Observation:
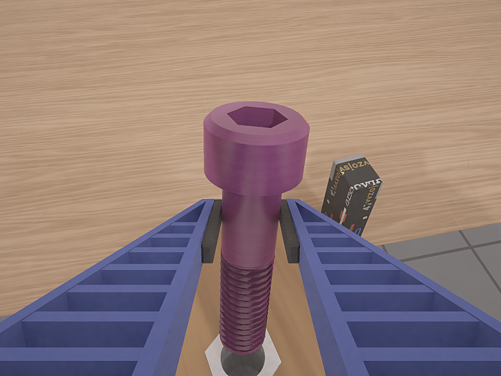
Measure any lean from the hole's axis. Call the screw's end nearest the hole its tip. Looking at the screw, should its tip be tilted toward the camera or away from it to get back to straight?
away

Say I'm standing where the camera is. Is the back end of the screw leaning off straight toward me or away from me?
Away

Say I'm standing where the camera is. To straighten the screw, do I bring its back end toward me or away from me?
Toward

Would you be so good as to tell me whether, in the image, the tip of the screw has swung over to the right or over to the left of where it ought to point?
It has swung 4° over to the left.

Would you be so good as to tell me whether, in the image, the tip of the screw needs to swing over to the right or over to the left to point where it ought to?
It needs to swing 4° over to the right.

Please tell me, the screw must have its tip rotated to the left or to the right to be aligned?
To the right.
